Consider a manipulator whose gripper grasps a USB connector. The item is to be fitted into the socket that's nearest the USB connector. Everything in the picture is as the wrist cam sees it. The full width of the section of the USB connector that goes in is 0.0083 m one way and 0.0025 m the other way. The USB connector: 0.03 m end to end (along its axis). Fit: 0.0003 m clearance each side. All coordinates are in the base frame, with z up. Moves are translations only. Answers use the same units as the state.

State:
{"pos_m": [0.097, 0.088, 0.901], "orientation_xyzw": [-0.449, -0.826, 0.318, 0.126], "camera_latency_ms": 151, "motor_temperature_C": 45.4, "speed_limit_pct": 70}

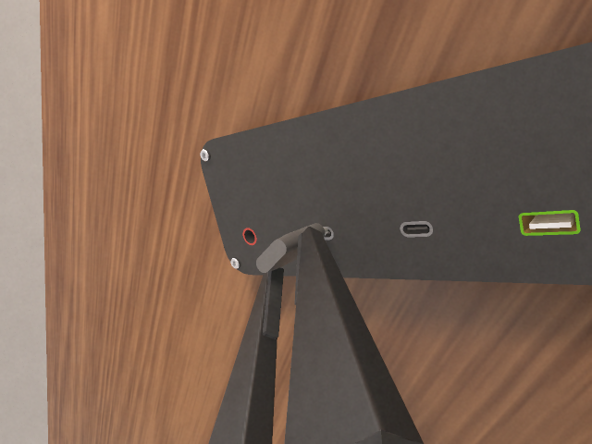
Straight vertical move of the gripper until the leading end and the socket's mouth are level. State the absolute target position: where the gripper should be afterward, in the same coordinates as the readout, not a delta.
[0.097, 0.088, 0.899]
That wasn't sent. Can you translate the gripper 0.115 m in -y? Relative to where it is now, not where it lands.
[0.000, -0.115, 0.000]
